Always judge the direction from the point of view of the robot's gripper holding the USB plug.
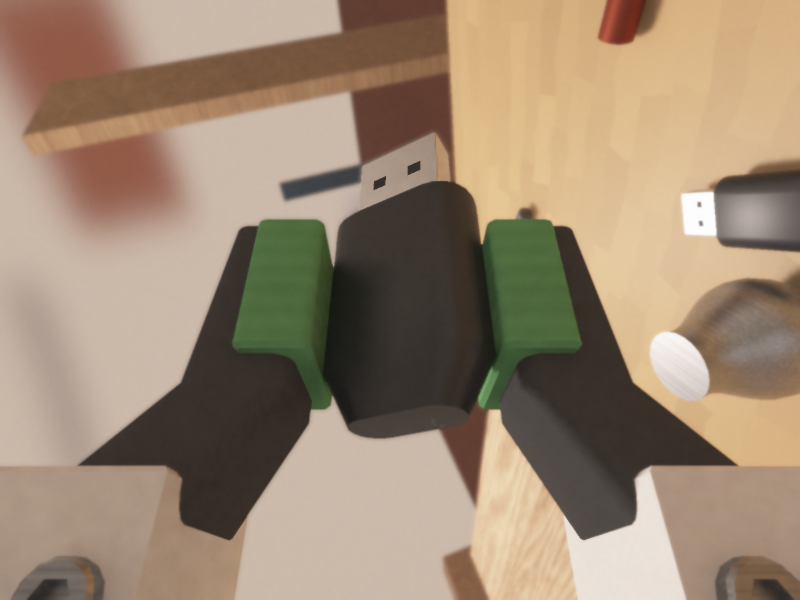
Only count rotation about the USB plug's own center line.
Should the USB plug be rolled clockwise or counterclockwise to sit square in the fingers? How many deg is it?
clockwise, 29°

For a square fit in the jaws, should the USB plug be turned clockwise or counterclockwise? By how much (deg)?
clockwise, 29°
